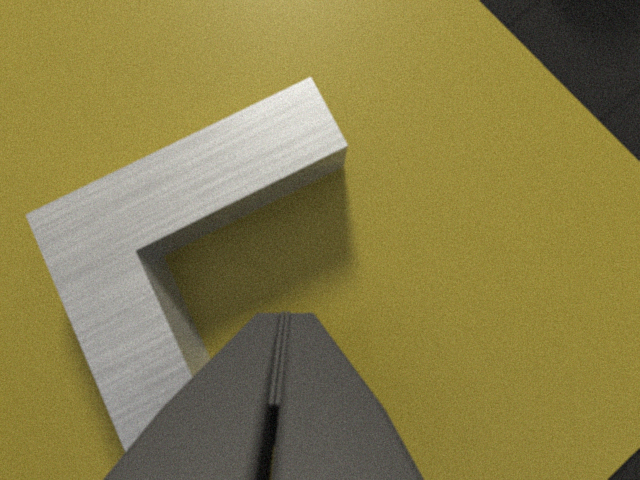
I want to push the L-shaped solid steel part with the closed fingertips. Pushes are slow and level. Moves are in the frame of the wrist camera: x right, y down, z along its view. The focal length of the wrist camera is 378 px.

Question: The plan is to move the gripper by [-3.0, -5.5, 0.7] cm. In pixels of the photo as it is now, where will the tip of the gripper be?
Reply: [189, 143]

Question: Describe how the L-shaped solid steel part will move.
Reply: It slides, and turns counterclockwise by about 20° (seen from above).
